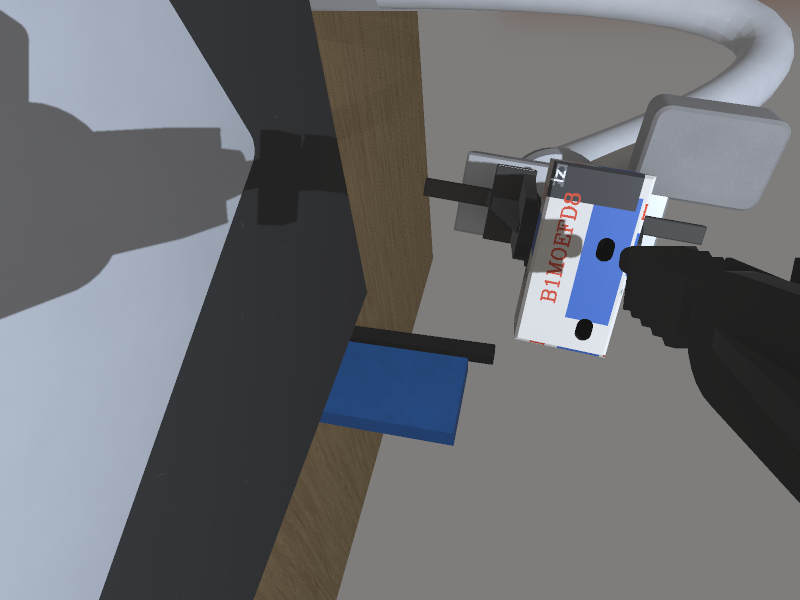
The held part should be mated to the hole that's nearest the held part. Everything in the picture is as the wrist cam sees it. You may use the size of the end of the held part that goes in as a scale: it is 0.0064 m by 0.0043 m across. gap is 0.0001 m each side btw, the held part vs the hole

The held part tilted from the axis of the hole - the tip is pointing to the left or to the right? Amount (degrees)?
Left, 11.1°

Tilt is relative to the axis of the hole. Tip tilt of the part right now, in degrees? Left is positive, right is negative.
+11.1°

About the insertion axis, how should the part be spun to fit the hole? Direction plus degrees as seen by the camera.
CW 8.9°

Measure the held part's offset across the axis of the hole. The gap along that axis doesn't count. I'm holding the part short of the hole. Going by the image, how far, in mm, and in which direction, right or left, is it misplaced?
3 mm, right

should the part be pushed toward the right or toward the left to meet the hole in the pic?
toward the left

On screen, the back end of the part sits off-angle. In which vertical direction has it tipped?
Down
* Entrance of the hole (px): [605, 249]
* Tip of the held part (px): [627, 259]
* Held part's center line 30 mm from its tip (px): [685, 295]
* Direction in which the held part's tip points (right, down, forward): [0.01, -0.30, 0.95]

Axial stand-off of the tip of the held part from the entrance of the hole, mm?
Can't tell exactly from nearly end-on: probably 9 to 26 mm. A look from the side would help.
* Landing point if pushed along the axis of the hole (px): [617, 248]
